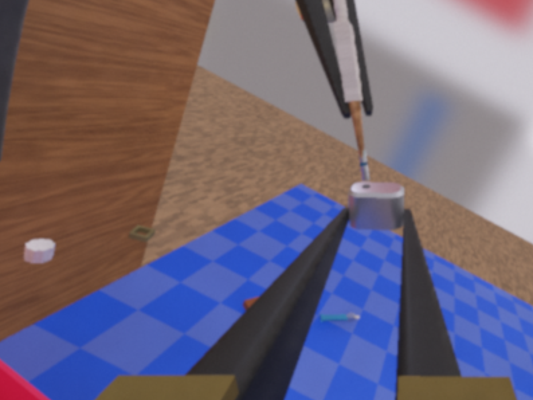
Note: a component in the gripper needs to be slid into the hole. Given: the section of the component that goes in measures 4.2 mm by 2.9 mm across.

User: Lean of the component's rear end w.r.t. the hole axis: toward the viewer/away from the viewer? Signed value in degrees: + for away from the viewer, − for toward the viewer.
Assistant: 7
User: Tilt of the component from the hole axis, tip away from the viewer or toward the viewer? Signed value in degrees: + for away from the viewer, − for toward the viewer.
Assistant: -7
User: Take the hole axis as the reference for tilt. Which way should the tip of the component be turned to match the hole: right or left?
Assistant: Left
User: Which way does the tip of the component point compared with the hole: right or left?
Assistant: Right
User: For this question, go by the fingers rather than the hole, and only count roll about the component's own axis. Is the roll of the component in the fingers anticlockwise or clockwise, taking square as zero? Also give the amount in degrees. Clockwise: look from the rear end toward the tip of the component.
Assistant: Can't tell exactly from this view: probably between 48° clockwise and 13° anticlockwise. A closer look or another angle would help.
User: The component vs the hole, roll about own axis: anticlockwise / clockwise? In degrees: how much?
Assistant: Can't tell exactly from this view: probably between 19° clockwise and 42° anticlockwise. A closer look or another angle would help.
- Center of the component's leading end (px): (366, 179)
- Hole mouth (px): (366, 186)
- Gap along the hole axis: 3.8 mm
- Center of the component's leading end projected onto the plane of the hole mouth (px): (366, 188)
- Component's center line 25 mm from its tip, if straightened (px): (364, 118)
